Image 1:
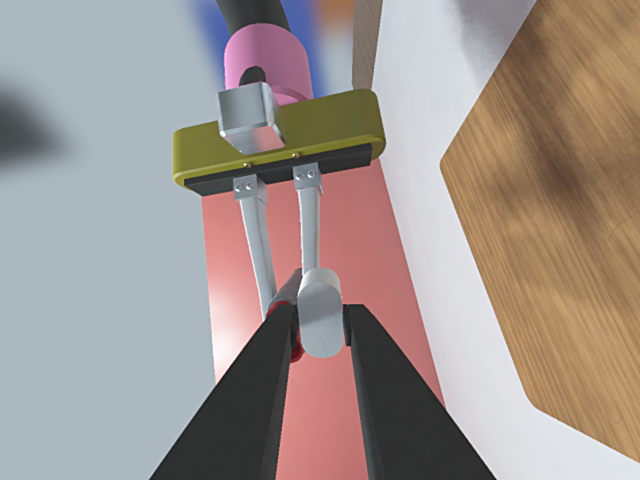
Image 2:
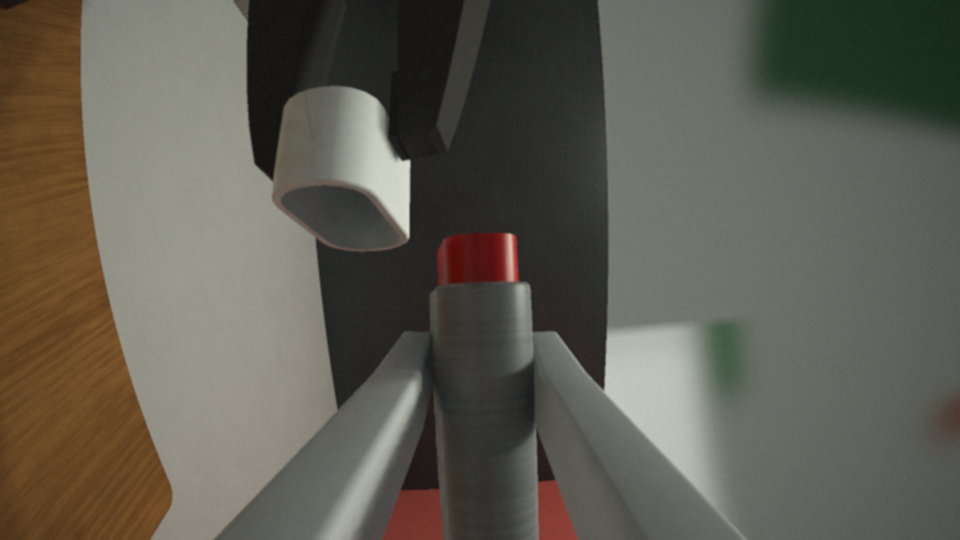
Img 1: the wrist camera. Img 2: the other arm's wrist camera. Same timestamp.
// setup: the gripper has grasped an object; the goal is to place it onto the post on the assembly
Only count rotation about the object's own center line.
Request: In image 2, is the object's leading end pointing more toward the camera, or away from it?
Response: Toward
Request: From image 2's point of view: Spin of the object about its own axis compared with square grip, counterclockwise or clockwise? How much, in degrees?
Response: 3 degrees clockwise
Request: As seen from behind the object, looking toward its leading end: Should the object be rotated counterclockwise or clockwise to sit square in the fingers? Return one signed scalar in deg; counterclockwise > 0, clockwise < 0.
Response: -3
